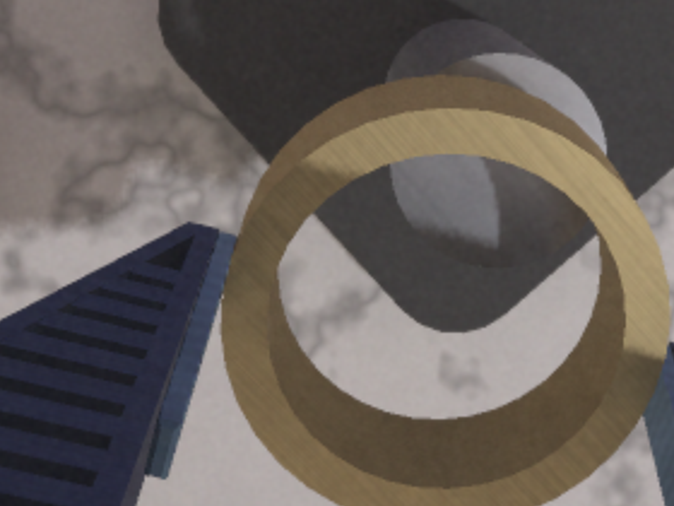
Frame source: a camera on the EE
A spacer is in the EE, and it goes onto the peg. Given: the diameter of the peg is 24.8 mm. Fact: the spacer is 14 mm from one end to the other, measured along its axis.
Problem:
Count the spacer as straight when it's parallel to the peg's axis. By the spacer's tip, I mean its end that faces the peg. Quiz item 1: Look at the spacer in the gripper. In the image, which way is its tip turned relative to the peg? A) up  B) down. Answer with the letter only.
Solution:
A

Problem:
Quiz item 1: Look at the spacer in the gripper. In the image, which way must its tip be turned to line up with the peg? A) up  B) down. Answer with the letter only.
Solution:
B

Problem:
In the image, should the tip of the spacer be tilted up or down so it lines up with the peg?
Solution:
down

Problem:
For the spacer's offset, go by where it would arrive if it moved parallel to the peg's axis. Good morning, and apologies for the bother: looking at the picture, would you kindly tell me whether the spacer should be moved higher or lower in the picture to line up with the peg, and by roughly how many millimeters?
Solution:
Higher, by 11.0 mm

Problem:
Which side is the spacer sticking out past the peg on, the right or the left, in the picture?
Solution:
left

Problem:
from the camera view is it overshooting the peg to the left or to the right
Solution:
to the left

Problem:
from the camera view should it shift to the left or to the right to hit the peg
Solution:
to the right
